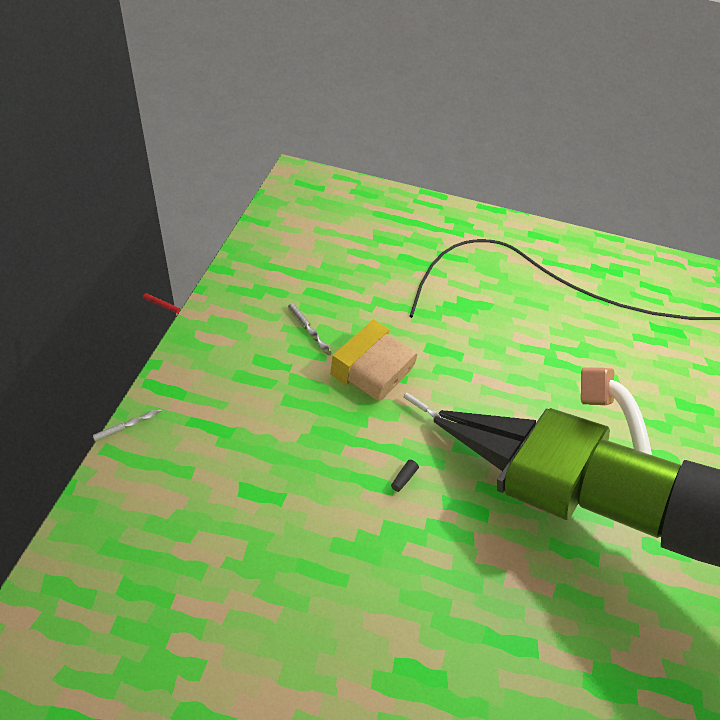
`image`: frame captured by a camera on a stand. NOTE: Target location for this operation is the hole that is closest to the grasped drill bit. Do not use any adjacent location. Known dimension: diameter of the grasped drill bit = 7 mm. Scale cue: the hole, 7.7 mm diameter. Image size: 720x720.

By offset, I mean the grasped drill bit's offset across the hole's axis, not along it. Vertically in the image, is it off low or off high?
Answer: Low

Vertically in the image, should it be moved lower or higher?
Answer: Higher
